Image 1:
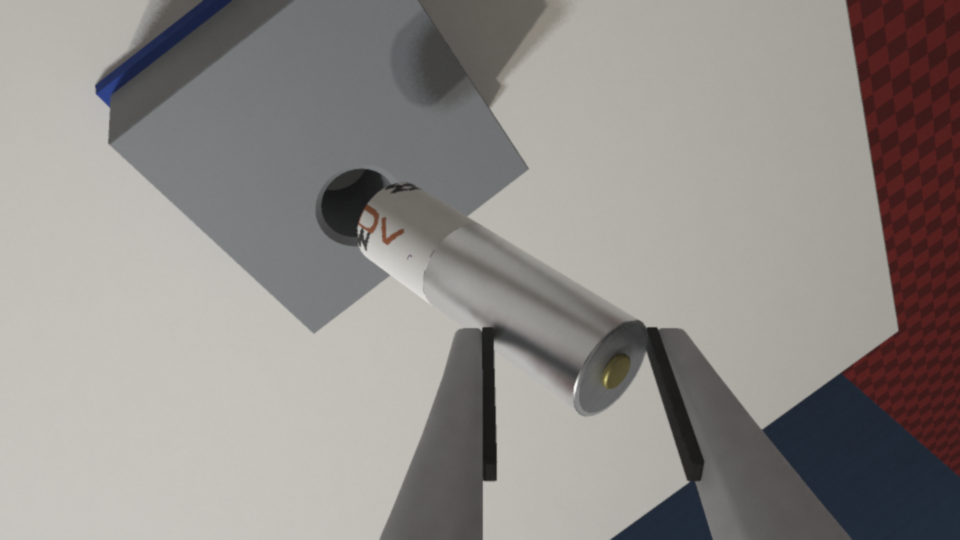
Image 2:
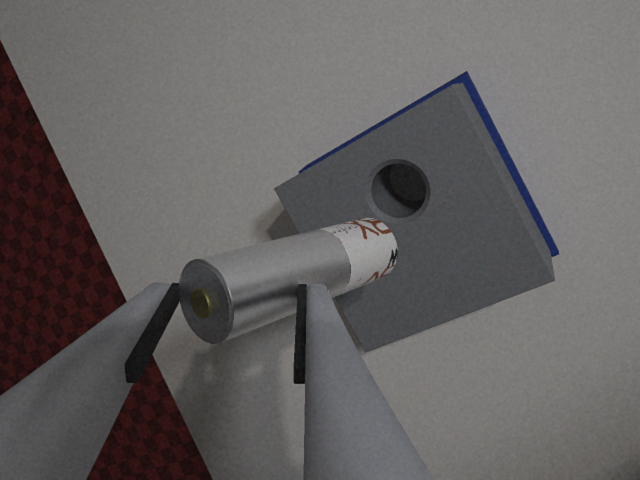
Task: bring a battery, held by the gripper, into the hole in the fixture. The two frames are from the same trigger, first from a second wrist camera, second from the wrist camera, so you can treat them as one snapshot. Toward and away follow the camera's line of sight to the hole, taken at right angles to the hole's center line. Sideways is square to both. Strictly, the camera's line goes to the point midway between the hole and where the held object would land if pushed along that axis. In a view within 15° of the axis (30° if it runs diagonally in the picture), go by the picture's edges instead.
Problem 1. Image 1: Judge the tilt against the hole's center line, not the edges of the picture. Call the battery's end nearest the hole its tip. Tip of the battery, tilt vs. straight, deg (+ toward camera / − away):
10°
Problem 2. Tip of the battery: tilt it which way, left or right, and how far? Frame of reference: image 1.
18° to the right
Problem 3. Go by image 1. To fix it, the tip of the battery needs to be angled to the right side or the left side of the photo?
It needs to be angled to the right side.
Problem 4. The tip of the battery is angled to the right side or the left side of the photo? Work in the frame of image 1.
It is angled to the left side.
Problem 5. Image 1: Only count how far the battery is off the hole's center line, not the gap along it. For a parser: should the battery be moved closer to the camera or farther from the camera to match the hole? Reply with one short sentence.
It should be moved farther from the camera.
